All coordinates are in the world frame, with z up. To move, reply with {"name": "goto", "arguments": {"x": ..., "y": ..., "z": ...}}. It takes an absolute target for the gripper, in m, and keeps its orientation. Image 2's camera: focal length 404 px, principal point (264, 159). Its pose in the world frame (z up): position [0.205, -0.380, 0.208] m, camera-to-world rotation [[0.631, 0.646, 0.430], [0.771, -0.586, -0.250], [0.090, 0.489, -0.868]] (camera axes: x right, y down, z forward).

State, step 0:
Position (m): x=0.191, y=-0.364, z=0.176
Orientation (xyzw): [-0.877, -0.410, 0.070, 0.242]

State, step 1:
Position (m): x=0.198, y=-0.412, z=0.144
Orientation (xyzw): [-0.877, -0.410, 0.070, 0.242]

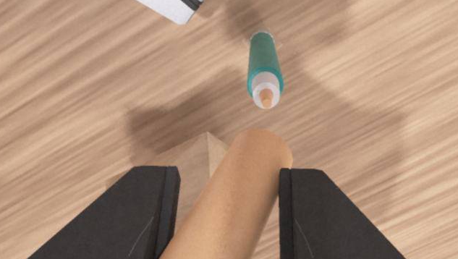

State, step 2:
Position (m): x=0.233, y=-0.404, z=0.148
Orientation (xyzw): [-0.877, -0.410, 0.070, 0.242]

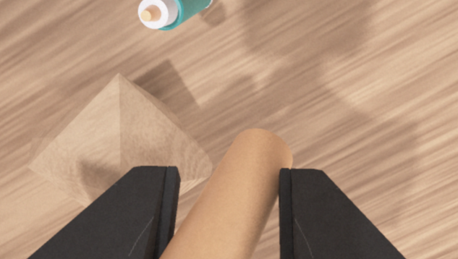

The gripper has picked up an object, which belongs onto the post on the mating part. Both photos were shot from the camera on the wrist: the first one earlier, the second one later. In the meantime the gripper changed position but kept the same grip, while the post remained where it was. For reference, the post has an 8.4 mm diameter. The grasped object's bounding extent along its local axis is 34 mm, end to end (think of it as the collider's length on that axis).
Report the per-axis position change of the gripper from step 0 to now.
x=0.042, y=-0.040, z=-0.028

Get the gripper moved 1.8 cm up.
{"name": "goto", "arguments": {"x": 0.233, "y": -0.404, "z": 0.166}}
